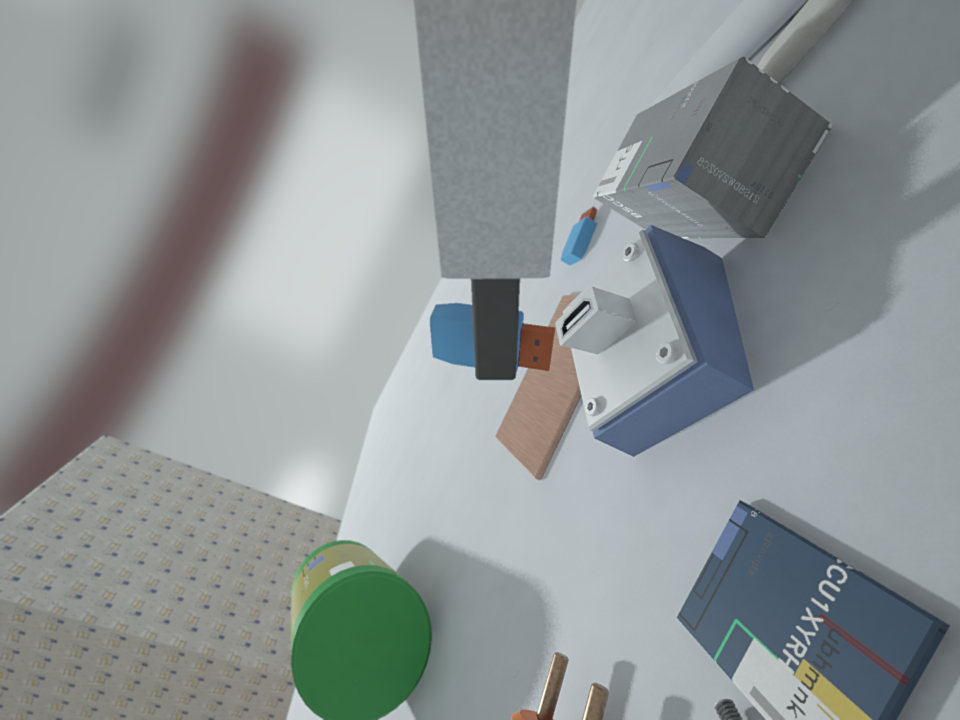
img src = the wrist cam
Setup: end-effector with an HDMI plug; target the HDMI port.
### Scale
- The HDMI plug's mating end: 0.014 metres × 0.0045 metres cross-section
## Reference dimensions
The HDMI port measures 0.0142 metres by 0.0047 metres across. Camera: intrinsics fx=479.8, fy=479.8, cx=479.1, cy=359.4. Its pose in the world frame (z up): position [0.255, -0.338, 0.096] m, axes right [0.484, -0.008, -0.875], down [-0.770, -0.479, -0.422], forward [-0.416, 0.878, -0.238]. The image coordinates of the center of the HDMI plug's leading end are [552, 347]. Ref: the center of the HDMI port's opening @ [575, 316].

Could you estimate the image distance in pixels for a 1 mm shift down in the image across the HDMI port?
3.3
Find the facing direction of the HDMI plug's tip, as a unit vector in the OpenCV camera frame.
[0.98, 0.14, -0.15]
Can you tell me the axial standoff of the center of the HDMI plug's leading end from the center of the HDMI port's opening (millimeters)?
11.0 mm
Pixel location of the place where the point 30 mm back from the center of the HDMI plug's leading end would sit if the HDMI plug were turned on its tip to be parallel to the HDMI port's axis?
[454, 323]
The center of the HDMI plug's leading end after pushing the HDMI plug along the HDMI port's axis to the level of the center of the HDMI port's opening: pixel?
[584, 355]
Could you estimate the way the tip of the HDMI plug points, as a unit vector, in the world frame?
[0.43, -0.21, -0.88]
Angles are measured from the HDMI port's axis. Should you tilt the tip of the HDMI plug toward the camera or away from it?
away
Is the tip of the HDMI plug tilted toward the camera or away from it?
toward
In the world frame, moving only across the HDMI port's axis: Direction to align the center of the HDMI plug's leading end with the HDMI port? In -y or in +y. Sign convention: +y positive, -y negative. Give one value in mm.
12.5
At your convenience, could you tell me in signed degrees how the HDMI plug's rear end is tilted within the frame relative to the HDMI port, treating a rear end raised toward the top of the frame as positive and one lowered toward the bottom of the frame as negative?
-7.3°
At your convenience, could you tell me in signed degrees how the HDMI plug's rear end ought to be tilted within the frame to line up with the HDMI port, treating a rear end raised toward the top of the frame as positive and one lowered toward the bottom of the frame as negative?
+7.3°
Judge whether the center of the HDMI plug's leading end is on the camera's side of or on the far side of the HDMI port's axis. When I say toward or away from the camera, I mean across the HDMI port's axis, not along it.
camera's side
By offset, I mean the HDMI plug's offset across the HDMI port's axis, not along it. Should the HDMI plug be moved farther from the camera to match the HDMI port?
Yes
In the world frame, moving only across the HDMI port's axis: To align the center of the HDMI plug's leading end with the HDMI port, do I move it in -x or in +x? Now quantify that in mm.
+x, 5.4 mm
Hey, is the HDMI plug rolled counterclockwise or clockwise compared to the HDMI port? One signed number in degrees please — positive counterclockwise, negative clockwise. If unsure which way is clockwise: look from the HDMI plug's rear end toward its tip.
9.1
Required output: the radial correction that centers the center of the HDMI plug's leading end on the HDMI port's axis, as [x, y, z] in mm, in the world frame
[5.4, 12.5, 4.1]
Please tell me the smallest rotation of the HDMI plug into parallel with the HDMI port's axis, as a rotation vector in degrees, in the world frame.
[26, 19, 8]
